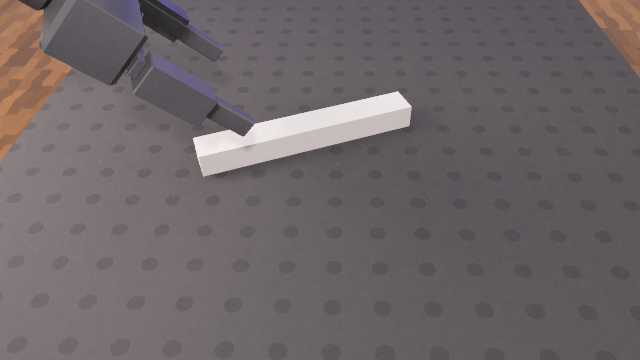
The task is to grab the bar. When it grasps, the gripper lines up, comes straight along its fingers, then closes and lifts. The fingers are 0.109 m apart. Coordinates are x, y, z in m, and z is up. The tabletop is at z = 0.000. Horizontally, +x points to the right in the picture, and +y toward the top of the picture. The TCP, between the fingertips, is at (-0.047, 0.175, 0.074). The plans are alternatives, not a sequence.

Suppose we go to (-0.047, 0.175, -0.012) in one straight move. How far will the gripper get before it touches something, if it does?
About 0.070 m

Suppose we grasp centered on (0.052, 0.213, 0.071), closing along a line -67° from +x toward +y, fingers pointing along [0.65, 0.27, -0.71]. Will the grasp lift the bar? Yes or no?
No

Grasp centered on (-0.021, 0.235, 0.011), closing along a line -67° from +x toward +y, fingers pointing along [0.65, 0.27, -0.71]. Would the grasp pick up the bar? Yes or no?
No

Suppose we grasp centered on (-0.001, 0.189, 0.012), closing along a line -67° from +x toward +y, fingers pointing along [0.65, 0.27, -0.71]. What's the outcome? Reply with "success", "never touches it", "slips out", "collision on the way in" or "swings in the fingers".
success

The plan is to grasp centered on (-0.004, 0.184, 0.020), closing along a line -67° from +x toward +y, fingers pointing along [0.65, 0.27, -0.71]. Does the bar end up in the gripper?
Yes.

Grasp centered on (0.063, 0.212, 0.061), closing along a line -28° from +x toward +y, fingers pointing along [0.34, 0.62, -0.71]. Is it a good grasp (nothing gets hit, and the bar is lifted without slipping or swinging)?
No

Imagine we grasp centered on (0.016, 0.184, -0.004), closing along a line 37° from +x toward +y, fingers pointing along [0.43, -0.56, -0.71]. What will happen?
A finger hits the bar on the way in.

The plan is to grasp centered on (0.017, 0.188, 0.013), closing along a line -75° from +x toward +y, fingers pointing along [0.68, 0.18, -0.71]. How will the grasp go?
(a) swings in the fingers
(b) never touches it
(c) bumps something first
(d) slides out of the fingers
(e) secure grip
e

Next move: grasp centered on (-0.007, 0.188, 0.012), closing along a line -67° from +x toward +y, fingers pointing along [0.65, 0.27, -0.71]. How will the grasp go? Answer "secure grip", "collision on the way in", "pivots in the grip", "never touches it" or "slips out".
secure grip

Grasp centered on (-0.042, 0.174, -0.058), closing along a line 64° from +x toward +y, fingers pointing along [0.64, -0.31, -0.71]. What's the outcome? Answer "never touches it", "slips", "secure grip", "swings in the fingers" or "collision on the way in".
collision on the way in
